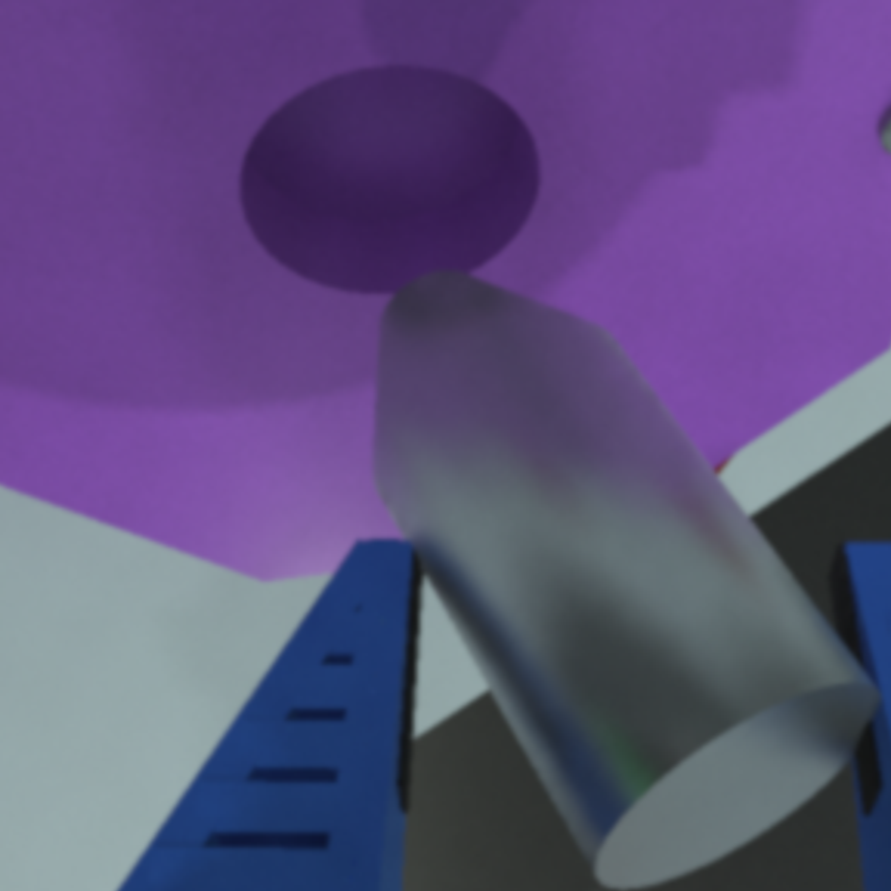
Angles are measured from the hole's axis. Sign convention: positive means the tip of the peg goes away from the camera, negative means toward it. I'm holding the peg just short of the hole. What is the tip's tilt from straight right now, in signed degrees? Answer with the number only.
-2

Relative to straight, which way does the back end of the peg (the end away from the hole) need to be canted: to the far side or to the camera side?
Camera side

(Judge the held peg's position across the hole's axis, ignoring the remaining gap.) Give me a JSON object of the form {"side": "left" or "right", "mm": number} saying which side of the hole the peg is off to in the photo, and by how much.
{"side": "right", "mm": 1.5}

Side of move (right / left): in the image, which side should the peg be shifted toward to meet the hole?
Left

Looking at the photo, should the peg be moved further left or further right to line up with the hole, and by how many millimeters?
Further left, 1.5 mm

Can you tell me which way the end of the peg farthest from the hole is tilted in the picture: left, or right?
Right

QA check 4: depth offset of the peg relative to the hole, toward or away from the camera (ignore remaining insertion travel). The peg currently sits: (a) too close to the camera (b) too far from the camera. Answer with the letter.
b

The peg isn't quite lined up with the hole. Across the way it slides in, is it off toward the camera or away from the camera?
away
